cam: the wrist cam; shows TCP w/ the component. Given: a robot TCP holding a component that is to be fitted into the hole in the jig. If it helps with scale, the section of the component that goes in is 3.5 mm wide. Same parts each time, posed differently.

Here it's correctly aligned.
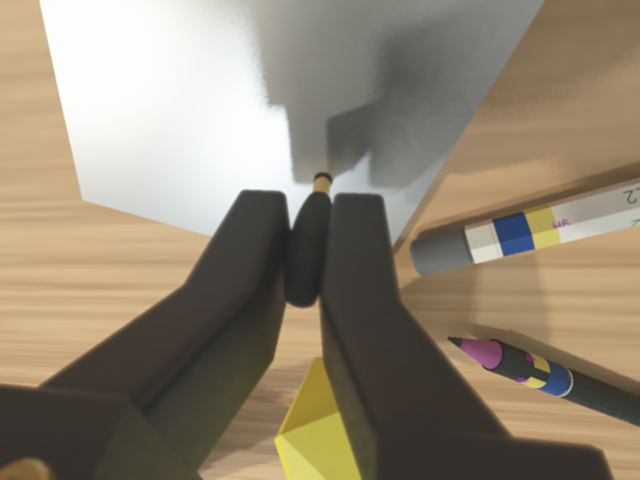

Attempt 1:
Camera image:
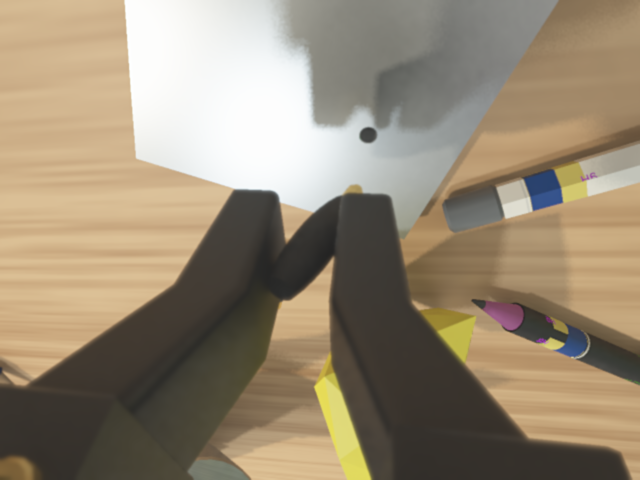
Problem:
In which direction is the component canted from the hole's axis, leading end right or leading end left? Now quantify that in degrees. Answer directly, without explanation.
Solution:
right, 20°
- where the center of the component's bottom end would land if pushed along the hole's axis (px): [360, 153]
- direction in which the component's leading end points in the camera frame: [0.45, -0.59, 0.67]

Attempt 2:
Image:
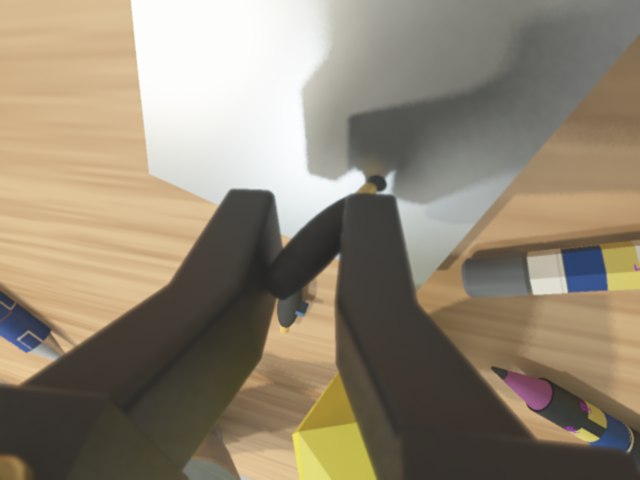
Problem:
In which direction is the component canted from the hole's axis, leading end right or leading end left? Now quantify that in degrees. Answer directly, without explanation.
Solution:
right, 15°
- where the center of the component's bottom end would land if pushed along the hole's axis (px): [372, 186]
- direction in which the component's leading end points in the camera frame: [0.57, -0.59, 0.57]

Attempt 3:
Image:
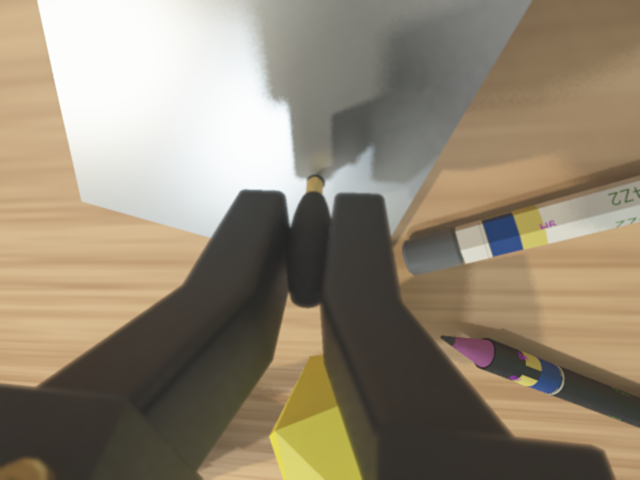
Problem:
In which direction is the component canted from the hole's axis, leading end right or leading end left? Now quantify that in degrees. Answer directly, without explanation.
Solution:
left, 5°
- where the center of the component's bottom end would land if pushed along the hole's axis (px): [315, 177]
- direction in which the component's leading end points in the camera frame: [0.03, -0.69, 0.73]

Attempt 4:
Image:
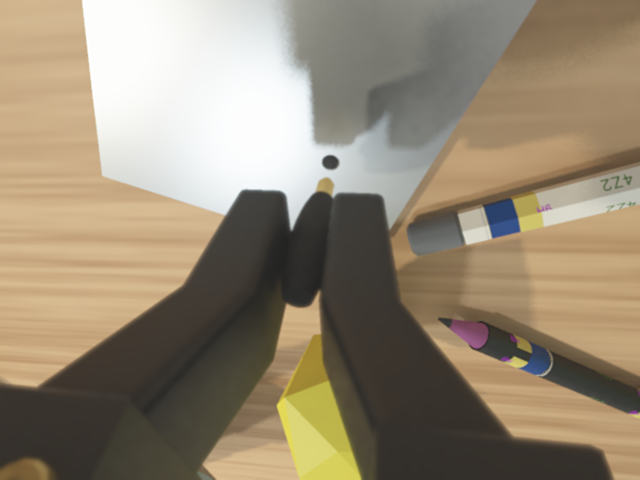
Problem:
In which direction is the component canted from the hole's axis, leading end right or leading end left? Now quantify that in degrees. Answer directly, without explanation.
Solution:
right, 2°
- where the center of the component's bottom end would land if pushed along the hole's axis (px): [330, 158]
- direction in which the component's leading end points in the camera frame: [0.16, -0.68, 0.71]

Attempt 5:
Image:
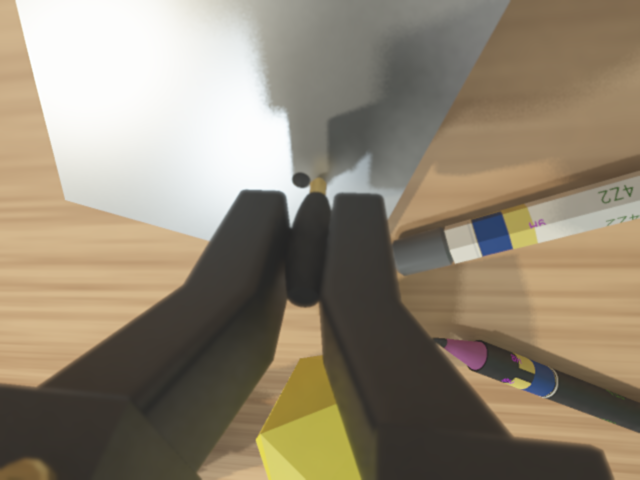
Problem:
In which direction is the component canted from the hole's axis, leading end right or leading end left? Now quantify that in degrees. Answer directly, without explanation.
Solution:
left, 2°
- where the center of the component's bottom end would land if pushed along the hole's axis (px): [319, 181]
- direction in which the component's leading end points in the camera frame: [0.08, -0.68, 0.73]

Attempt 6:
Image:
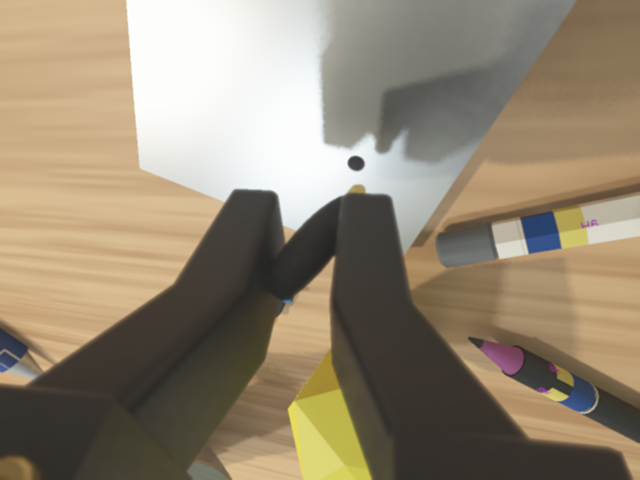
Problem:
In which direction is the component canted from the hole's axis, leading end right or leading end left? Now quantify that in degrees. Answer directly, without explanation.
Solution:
right, 14°
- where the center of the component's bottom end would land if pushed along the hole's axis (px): [367, 166]
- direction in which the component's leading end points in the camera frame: [0.48, -0.59, 0.65]
